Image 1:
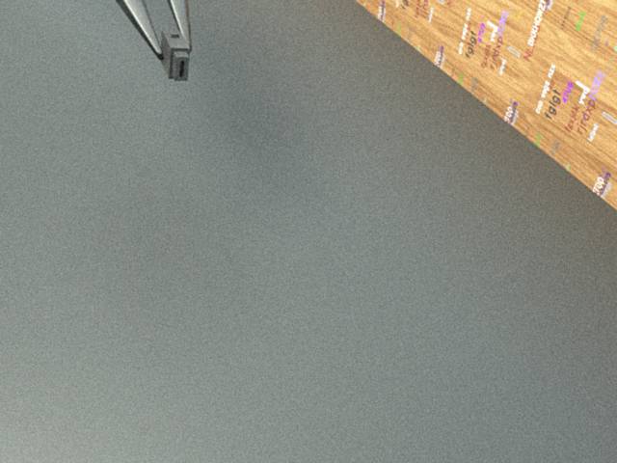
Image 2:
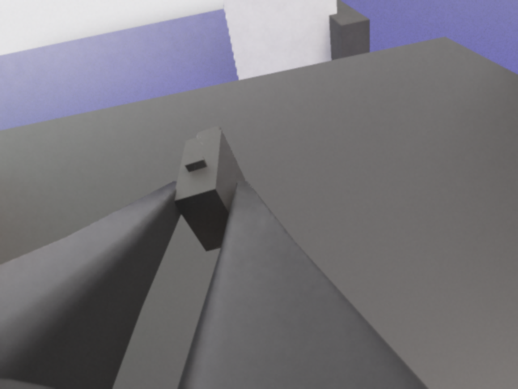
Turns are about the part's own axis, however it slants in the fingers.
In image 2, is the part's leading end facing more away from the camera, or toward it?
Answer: Away
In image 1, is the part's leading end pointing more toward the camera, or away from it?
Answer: Toward
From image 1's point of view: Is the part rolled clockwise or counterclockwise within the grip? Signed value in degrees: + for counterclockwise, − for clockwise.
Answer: -19
